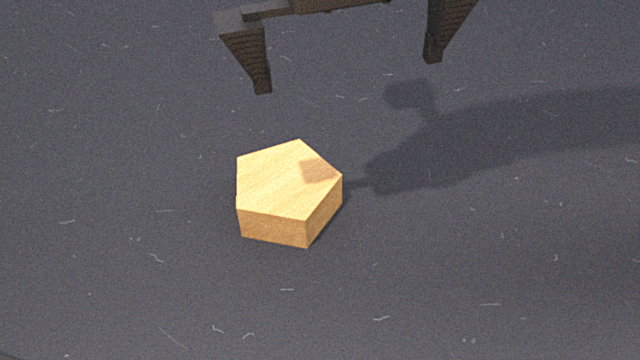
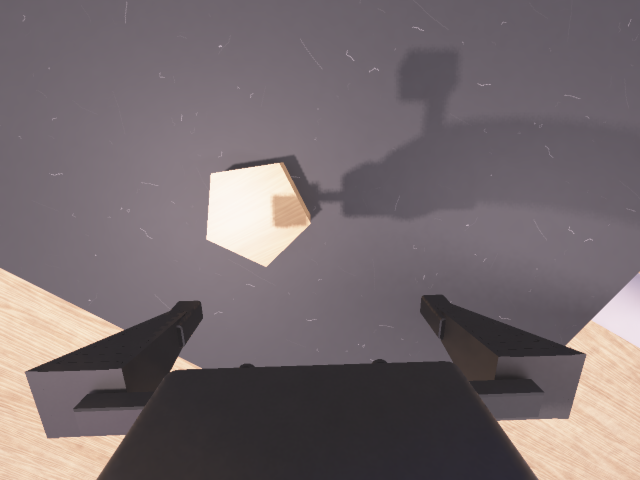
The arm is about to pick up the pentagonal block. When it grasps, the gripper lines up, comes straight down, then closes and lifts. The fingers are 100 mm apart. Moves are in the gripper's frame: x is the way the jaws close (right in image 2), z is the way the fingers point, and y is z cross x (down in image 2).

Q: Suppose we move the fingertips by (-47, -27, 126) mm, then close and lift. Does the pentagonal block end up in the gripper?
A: Yes
